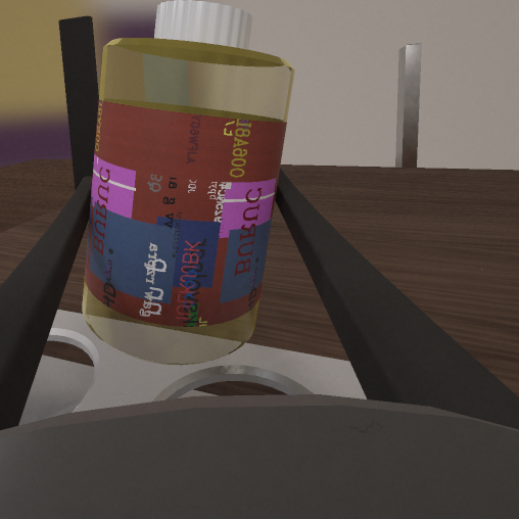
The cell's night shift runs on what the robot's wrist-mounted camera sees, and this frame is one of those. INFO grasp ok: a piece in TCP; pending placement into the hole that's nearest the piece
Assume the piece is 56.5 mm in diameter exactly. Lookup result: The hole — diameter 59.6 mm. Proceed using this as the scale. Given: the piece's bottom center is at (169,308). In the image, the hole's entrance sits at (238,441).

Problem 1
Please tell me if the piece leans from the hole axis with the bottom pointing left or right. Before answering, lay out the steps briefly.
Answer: Bottom at (169,308)
50 mm back along its center line: (187,161)
If it were straight, that would be at (160,160)
The difference has a component of 26.6 px right
At about 3.2 px/mm, that's 26.6 / 3.2 = 8.3 mm
Its tail end leans asin(8.3 / 50) = 10° that way, so its bottom points left
Final answer: left

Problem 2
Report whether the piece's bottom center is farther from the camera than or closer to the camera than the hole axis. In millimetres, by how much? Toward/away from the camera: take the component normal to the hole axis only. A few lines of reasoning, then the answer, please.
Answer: Bottom at (169,308), hole at (238,441)
Gap along the axis ≈ 31.5 mm
Pushed straight in, it lands at (175,393)
Its miss has a component of 51.0 px farther from the camera
Scale that way ≈ 2.63 px/mm
Offset = 51.0 / 2.63 = 19.4 mm
Final answer: 19.4 mm farther

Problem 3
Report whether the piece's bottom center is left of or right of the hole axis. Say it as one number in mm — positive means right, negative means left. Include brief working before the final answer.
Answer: Bottom at (169,308), hole at (238,441)
Gap along the axis ≈ 31.5 mm
Pushed straight in, it lands at (175,393)
Its miss has a component of 60.8 px left
Scale that way ≈ 3.13 px/mm
Offset = 60.8 / 3.13 = 19.4 mm
Final answer: -19.4
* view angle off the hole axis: 44 degrees
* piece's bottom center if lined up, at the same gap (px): (235,343)
